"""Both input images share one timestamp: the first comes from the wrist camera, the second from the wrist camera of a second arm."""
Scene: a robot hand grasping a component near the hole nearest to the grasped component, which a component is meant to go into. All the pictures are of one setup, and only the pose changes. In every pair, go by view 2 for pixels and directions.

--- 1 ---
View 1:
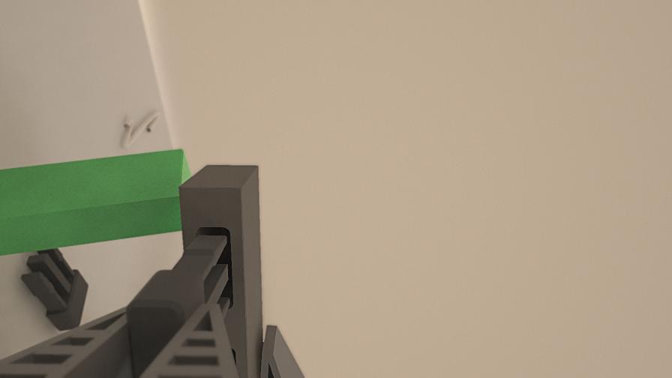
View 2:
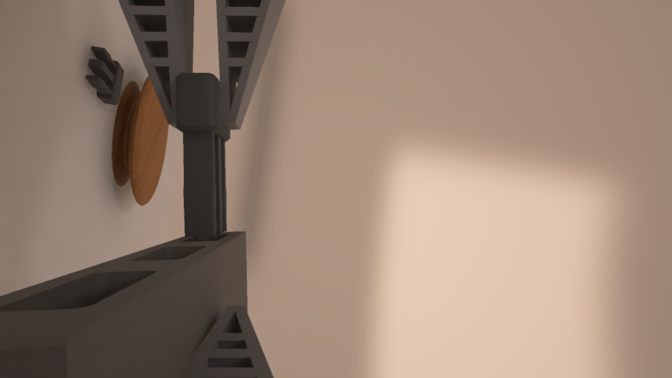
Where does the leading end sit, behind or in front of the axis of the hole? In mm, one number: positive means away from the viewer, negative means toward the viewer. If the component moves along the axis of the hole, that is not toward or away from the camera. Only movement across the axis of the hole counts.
0

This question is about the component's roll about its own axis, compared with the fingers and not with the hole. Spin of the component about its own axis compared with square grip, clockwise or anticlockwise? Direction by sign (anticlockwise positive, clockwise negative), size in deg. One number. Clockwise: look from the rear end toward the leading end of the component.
0

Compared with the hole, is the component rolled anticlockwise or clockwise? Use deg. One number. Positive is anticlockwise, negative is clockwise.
0

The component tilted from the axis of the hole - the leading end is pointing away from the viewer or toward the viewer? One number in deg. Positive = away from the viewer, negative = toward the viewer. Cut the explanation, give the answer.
0

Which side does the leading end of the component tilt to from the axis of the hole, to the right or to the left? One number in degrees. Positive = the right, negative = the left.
0
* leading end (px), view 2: [207, 233]
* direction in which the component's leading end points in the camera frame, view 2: [0.02, 1.00, -0.02]
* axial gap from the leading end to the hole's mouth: 1 mm

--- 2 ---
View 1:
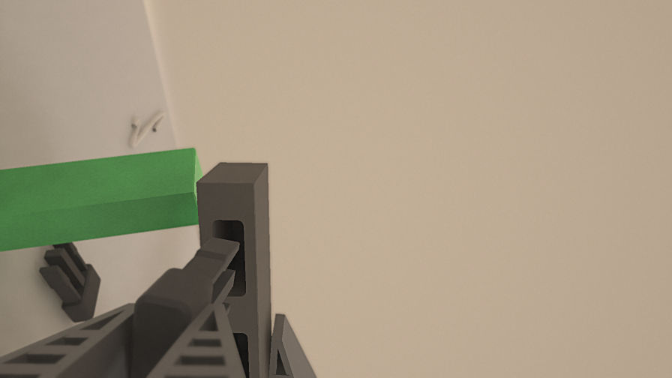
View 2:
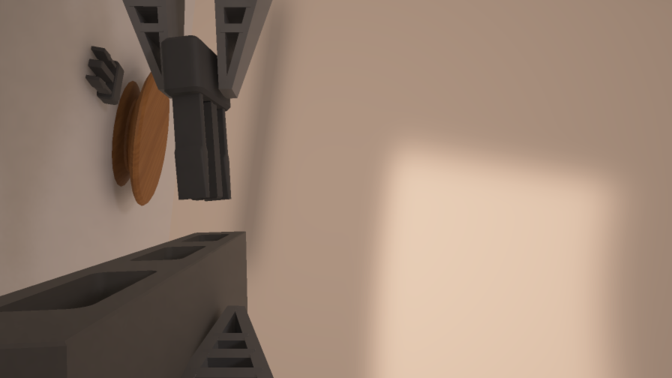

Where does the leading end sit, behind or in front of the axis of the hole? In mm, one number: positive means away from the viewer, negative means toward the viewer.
0

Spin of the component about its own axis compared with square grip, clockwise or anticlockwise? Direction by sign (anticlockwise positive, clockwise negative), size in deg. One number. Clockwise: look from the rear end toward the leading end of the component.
-10

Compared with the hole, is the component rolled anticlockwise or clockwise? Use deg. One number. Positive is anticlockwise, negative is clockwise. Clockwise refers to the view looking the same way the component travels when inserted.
-10

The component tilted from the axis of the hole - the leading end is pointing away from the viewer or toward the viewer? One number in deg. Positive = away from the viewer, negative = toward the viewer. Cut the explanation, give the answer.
-3

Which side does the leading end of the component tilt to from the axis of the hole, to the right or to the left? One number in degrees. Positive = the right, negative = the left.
3
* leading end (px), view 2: [206, 199]
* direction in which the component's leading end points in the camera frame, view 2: [0.08, 1.00, -0.05]
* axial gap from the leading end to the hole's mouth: 11 mm

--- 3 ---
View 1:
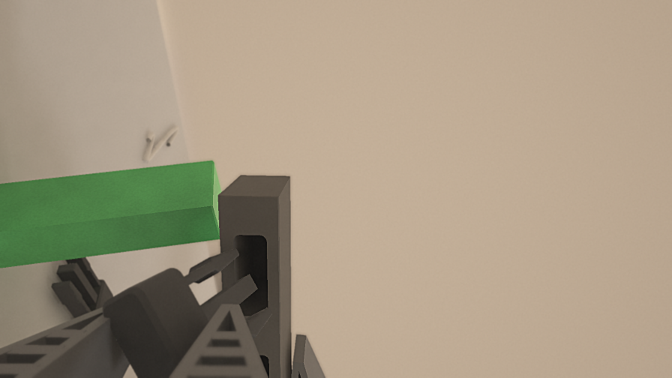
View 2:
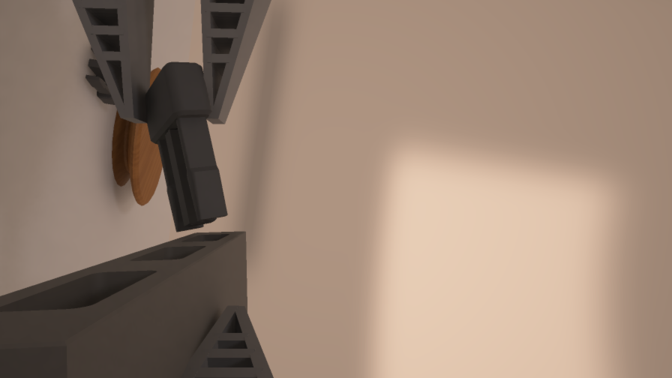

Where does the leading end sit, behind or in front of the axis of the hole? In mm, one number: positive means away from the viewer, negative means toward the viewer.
-1

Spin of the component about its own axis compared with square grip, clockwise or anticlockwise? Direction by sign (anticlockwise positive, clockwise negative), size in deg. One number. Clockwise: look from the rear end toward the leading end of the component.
31

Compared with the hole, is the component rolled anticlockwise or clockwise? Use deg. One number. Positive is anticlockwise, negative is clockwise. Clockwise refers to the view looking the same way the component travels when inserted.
32

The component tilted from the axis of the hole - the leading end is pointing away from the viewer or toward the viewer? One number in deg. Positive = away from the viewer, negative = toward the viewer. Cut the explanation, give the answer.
-8

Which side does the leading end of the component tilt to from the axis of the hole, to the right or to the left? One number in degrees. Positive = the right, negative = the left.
11
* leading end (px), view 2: [200, 224]
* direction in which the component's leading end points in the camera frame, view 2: [0.24, 0.96, -0.10]
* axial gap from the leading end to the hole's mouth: 4 mm
